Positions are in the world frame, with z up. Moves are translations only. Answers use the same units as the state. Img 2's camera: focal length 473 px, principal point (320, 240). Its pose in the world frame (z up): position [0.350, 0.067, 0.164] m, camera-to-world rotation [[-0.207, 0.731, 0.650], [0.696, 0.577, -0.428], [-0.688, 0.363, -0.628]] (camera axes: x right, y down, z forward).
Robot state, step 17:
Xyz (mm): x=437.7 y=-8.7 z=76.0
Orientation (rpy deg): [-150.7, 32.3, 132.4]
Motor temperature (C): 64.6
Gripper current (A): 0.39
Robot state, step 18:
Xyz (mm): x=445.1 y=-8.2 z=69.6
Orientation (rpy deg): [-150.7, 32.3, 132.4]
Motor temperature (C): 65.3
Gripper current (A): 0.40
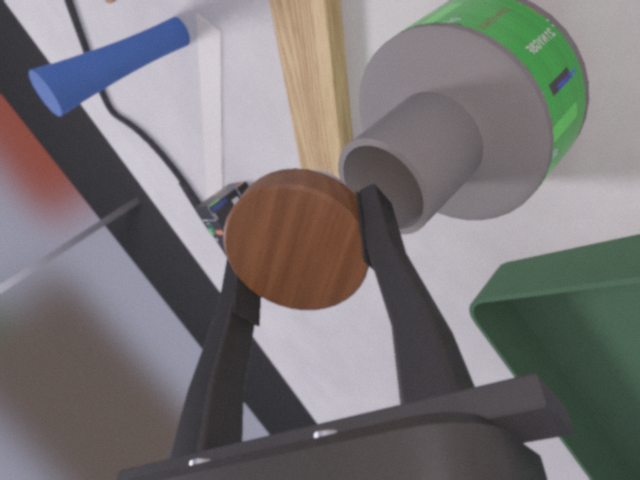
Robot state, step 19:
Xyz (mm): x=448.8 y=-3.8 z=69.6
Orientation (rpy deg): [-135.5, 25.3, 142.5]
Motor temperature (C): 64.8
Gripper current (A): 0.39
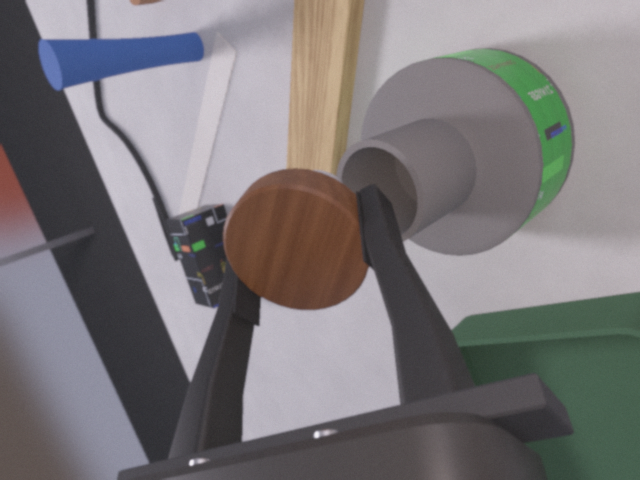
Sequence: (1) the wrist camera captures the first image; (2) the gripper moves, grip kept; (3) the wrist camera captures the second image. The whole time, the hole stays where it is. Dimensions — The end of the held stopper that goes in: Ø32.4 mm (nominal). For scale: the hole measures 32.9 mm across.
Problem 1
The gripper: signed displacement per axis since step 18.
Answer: x=3.7 y=4.4 z=0.0
